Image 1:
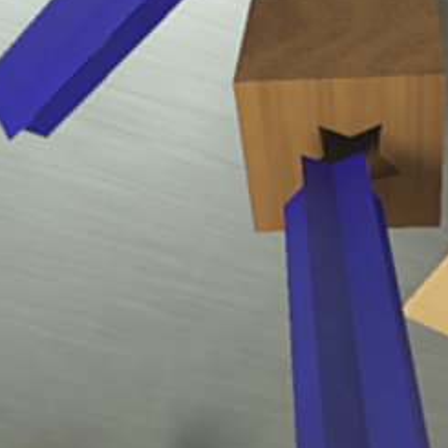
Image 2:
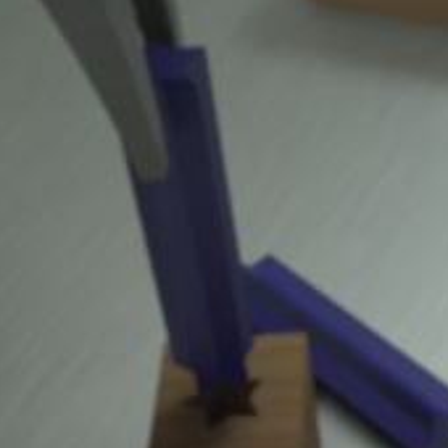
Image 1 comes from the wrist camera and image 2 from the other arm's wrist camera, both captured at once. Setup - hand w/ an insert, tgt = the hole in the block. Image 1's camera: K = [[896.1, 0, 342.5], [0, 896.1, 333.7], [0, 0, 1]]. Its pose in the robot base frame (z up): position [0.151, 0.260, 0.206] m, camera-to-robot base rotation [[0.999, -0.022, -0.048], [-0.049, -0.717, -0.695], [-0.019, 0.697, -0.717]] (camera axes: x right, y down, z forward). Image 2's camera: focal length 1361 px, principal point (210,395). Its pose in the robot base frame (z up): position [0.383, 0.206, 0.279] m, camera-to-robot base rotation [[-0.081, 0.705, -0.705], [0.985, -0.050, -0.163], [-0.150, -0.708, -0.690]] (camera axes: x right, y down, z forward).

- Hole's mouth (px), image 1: (351,161)
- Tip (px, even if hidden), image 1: (332,187)
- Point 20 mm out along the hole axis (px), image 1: (350,218)
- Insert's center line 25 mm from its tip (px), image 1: (341,261)
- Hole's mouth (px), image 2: (225,399)
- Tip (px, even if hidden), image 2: (217,366)
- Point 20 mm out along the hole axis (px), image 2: (213,340)
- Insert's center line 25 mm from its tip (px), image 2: (203,297)
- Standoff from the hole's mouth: 7.4 mm
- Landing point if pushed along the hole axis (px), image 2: (221,388)
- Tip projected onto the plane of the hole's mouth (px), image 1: (333,167)
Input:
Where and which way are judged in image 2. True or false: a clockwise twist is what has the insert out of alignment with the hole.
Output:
True
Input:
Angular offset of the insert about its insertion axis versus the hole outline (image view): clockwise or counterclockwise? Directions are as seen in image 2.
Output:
clockwise
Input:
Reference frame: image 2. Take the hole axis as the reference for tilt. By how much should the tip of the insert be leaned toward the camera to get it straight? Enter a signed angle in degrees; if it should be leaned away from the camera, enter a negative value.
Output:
6°
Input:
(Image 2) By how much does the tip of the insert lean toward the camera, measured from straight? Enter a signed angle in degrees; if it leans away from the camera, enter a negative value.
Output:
-6°
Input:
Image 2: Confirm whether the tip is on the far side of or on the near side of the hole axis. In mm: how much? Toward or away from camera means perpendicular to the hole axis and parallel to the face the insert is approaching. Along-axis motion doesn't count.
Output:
4.2 mm to the far side
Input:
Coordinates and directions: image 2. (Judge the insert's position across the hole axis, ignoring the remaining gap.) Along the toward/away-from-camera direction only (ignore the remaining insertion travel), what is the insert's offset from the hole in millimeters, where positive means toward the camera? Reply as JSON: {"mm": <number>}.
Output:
{"mm": -4.2}
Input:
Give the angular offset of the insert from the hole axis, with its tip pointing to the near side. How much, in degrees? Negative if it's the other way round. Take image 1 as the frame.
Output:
-2
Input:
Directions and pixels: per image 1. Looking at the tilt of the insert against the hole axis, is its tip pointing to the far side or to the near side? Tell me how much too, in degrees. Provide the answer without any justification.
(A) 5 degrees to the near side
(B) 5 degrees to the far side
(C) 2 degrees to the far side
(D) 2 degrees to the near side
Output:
C
